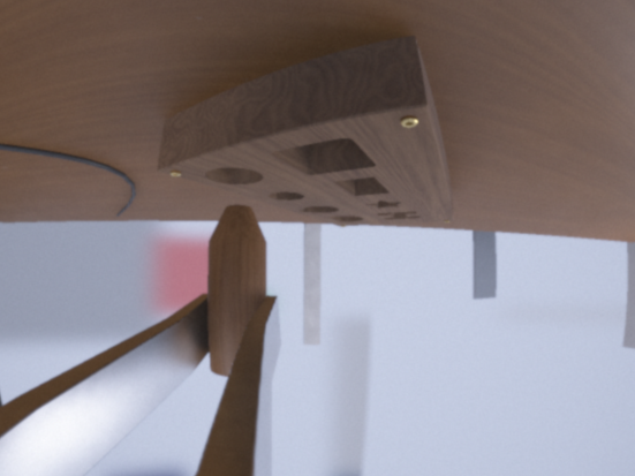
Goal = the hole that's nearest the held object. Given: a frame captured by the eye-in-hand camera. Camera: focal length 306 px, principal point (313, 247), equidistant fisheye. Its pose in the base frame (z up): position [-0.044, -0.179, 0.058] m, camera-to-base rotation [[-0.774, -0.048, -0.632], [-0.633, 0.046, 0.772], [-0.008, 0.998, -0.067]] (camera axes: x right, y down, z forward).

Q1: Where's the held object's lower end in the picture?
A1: (238, 207)
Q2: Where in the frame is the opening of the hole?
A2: (234, 176)
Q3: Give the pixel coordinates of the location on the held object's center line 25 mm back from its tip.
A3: (237, 270)
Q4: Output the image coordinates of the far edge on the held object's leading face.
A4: (238, 210)
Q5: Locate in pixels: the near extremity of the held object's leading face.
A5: (239, 204)
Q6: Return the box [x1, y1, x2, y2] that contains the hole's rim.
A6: [205, 167, 263, 184]
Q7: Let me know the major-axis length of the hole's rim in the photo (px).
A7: 58
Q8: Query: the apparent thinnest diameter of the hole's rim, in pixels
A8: 17
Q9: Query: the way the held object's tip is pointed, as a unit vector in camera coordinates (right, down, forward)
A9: [0.00, -1.00, 0.09]
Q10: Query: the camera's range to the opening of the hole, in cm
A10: 12.5 cm
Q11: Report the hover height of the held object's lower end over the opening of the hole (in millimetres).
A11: 12.4
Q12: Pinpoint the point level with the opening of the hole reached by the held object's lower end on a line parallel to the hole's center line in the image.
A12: (240, 178)
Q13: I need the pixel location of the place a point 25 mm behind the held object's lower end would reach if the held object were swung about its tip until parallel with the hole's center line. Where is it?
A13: (237, 270)
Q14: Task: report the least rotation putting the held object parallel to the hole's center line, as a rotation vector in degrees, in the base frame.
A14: [-2, -1, 0]
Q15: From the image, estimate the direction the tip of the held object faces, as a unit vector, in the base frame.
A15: [-0.01, 0.03, -1.00]
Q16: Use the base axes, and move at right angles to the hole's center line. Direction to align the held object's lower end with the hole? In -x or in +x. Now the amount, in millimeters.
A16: 2.9 mm +x
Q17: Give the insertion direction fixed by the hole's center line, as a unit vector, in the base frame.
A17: [0.00, 0.00, -1.00]
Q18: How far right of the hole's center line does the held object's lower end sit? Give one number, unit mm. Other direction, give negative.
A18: +2.6
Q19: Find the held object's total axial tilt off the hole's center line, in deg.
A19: 2
